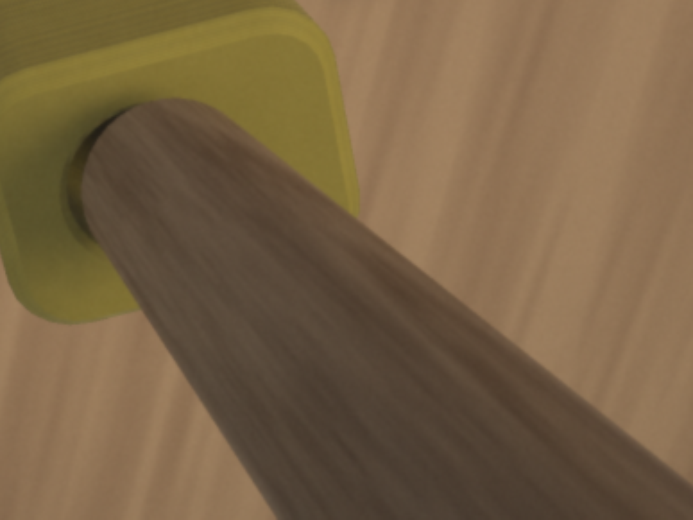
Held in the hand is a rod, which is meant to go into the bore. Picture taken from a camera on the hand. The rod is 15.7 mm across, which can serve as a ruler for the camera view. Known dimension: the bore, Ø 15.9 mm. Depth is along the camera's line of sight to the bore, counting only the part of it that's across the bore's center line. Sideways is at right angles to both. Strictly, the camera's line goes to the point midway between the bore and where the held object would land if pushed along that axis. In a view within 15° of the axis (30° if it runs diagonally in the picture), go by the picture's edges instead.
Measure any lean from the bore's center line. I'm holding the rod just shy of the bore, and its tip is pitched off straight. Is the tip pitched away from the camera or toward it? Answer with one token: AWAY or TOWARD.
AWAY

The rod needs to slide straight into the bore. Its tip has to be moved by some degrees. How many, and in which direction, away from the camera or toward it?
10 degrees, toward the camera.

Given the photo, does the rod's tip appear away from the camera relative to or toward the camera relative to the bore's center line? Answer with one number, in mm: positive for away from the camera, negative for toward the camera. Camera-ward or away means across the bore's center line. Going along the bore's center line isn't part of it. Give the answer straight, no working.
-3

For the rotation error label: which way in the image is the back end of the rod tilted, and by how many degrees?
Right, 7°
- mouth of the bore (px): (154, 187)
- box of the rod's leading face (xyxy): [82, 98, 259, 277]
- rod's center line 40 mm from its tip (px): (404, 444)
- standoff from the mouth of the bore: 6 mm
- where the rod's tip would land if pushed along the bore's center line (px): (155, 154)
